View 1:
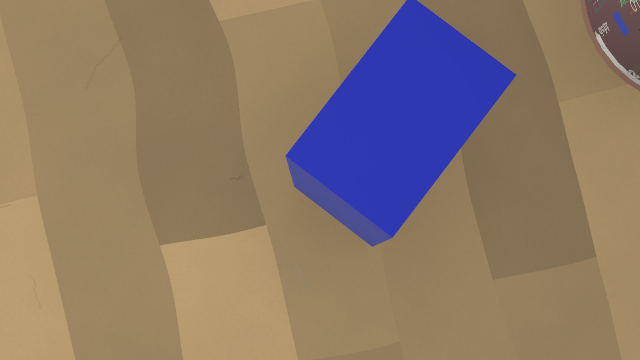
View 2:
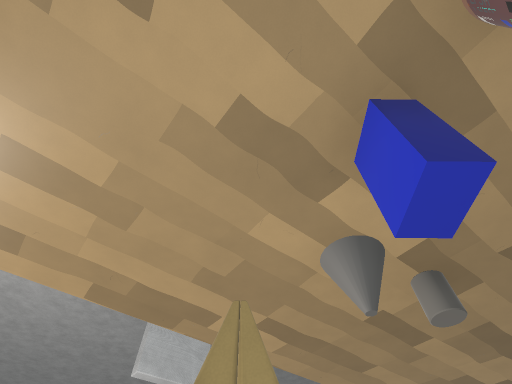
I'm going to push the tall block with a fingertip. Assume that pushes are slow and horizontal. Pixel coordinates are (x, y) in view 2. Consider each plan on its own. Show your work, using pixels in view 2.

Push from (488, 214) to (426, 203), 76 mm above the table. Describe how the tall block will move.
Center of mass: (406, 161)
The push is 76 mm up, and the edge of the base is 17 mm past the center of mass.
Tipping takes table friction over about 0.2, and most tables have more.
Answer: It starts to tip over.

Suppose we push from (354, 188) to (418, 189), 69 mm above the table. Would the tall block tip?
Center of mass: (406, 161)
The push is 69 mm up, and the edge of the base is 16 mm past the center of mass.
Tipping takes table friction over about 0.2, and most tables have more.
Answer: Yes.
